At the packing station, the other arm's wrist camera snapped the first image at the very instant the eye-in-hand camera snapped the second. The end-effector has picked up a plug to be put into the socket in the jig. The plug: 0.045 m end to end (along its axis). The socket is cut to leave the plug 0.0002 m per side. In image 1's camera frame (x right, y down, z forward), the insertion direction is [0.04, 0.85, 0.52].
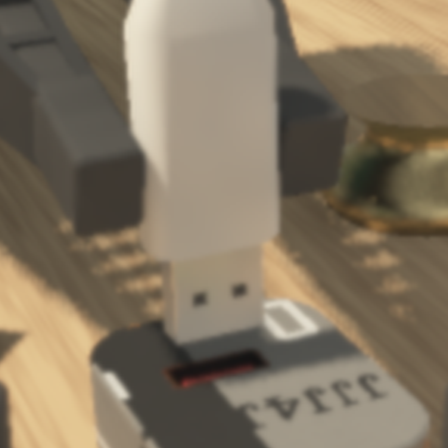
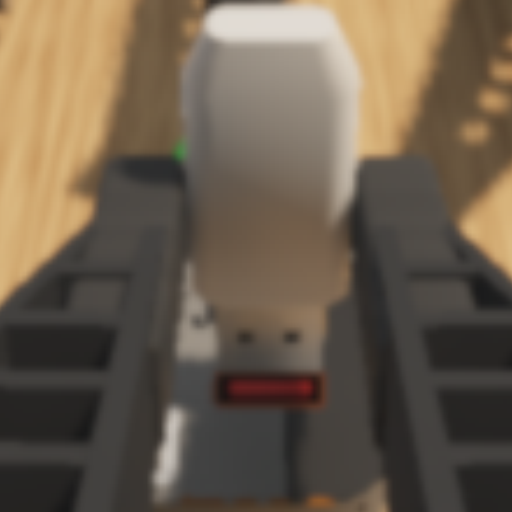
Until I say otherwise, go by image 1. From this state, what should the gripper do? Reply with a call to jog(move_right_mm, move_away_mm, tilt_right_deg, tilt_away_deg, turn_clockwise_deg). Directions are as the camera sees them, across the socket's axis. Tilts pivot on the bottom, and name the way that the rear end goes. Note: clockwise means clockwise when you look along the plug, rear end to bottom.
jog(0.0, -0.2, 0, 0, 0)
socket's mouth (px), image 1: [216, 368]
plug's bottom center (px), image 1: [215, 328]
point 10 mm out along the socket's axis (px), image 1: [213, 298]
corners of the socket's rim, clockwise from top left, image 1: [164, 370], [253, 349], [268, 365], [178, 387]
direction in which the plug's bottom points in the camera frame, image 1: [0.04, 0.85, 0.52]
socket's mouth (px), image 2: [269, 388]
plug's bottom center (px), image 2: [268, 357]
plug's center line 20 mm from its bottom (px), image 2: [269, 227]
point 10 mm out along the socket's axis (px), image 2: [269, 330]
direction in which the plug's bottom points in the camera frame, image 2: [-0.01, 0.76, 0.65]
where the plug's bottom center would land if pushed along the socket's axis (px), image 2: [268, 389]
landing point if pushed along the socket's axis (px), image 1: [216, 367]
